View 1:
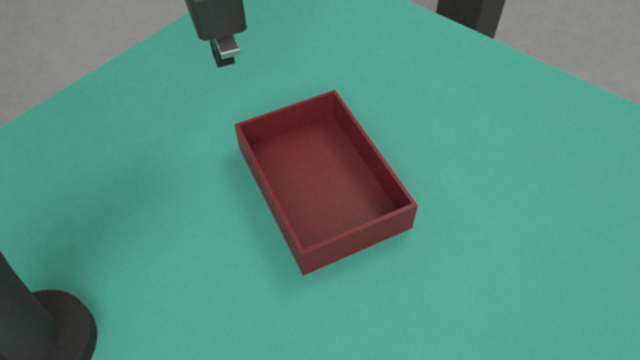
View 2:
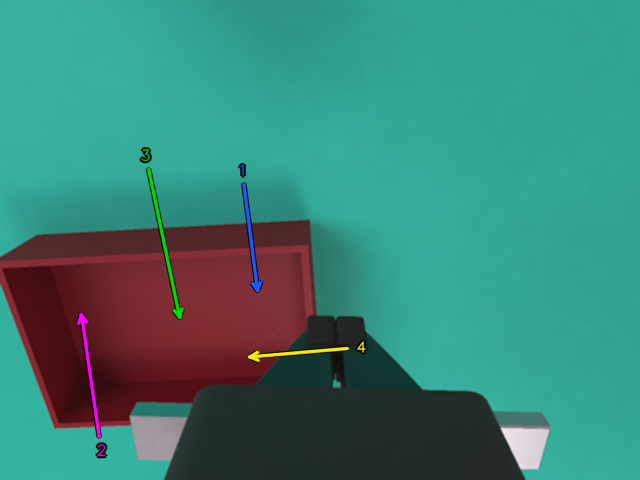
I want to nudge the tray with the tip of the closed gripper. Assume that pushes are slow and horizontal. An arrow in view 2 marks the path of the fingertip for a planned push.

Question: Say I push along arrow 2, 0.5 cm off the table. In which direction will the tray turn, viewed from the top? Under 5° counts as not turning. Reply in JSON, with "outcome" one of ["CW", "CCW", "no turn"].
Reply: {"outcome": "CW"}
